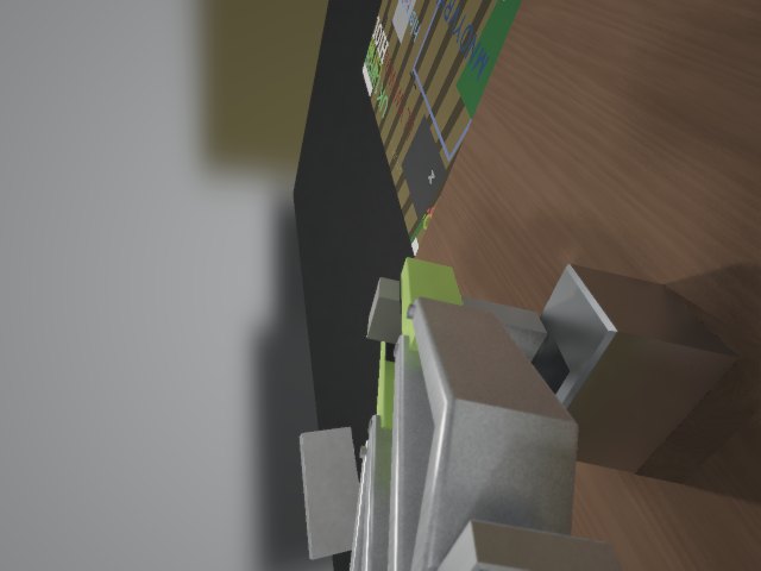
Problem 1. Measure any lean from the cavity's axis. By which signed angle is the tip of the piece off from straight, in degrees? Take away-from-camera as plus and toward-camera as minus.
+3°
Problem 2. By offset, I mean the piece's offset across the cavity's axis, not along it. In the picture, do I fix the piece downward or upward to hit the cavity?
Fix it downward in the picture.
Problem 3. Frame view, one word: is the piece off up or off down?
up
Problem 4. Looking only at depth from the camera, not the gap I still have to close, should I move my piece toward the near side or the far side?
Toward the near side.
